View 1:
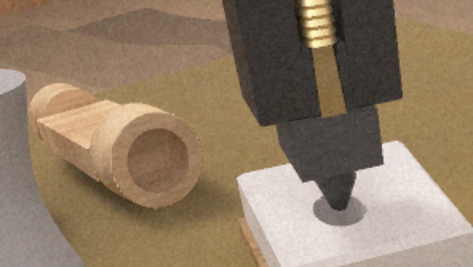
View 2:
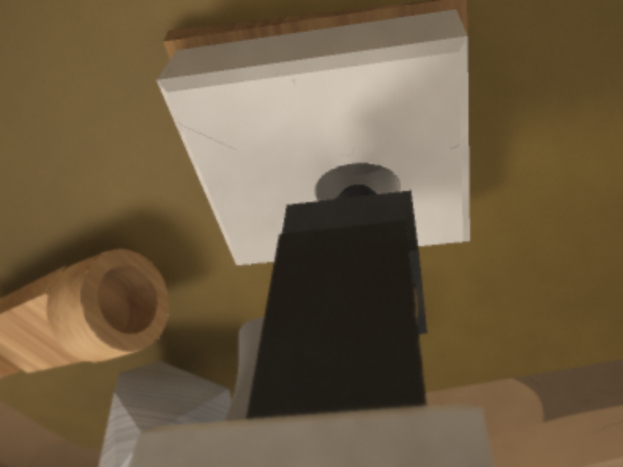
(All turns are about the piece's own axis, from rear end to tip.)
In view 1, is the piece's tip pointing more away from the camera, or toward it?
Away
